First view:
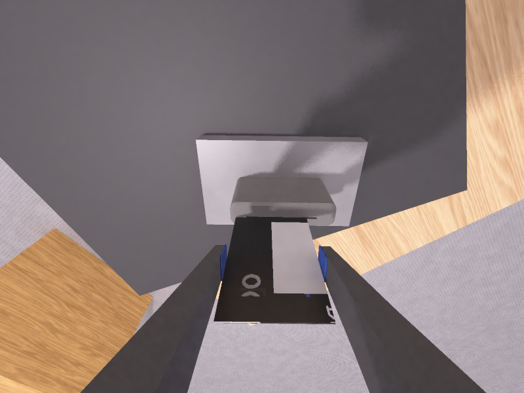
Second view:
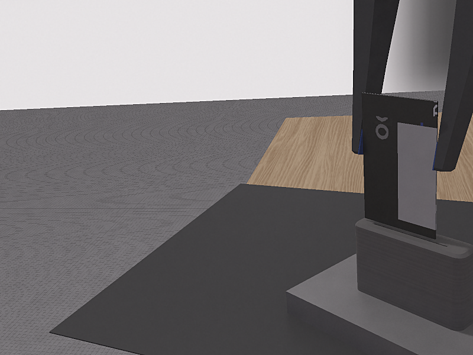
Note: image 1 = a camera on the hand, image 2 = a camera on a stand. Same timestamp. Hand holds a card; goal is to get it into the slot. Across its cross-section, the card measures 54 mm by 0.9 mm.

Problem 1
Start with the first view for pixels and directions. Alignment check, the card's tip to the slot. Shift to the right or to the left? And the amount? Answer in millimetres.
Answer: 8.0 mm right
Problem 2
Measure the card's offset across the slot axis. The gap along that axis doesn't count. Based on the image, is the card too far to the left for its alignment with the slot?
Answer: Yes
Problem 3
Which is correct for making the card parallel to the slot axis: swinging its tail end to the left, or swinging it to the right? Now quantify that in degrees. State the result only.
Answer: 0.0°
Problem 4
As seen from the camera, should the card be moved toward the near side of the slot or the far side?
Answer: far
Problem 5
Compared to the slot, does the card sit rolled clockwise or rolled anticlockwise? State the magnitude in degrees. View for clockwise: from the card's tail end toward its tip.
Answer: 0.0°
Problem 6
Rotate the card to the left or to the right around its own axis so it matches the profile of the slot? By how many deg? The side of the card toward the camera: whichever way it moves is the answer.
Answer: 0.0°
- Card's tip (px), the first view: (271, 218)
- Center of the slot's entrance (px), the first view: (281, 218)
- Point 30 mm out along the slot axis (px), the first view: (284, 242)
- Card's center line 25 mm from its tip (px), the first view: (271, 238)
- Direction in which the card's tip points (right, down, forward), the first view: [0.00, -0.49, 0.87]
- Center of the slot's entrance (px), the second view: (408, 233)
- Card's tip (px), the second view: (398, 228)
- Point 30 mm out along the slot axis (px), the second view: (408, 189)
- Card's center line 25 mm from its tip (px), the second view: (398, 191)
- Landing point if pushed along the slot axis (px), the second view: (398, 230)
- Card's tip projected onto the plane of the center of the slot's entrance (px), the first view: (271, 217)
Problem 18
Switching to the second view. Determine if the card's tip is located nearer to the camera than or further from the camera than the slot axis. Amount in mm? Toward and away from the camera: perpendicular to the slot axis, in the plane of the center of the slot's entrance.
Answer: 5.5 mm further
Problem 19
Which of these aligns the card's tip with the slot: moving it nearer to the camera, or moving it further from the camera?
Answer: Nearer
